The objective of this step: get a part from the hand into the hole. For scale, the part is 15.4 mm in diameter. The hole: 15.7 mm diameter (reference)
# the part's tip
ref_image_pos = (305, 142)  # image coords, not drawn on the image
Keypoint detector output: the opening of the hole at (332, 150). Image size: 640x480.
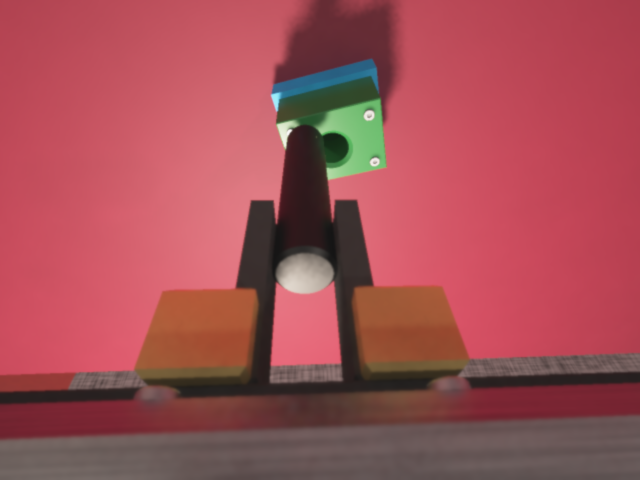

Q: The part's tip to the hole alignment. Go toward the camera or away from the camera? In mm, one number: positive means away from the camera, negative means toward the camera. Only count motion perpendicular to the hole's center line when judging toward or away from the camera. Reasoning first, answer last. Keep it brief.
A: Tip at (305, 142), hole at (332, 150)
Gap along the axis ≈ 9.4 mm
Pushed straight in, it lands at (304, 131)
Its miss has a component of 21.2 px toward the camera
Scale that way ≈ 2.07 px/mm
Offset = 21.2 / 2.07 = 10.2 mm
Final answer: 10.2
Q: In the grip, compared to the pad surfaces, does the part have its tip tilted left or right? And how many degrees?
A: 0°
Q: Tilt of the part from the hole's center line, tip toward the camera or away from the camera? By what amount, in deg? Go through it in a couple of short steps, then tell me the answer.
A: If it were straight, the part would be seen about 29° from end-on
It's seen about 22° from end-on
Its tail end leans 29 - 22 = 7° toward the camera, so its tip points away from the camera
Final answer: Away, 7°
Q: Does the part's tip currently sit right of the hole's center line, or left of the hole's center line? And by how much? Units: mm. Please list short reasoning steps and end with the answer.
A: Tip at (305, 142), hole at (332, 150)
Gap along the axis ≈ 9.4 mm
Pushed straight in, it lands at (304, 131)
Its miss has a component of 25.9 px left
Scale that way ≈ 2.25 px/mm
Offset = 25.9 / 2.25 = 11.5 mm
Final answer: Left, 11.5 mm
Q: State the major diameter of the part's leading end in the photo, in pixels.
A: 32 px
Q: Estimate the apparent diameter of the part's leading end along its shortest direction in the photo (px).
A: 30 px
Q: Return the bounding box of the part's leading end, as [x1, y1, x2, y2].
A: [289, 126, 320, 157]
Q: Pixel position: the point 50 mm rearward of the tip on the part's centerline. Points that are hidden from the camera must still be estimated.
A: (304, 210)
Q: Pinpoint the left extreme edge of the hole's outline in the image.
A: (315, 151)
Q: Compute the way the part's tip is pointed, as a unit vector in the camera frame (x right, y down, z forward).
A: [-0.04, -0.64, 0.77]
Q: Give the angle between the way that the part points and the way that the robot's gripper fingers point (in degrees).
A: 6°
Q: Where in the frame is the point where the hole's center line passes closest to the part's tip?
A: (333, 161)
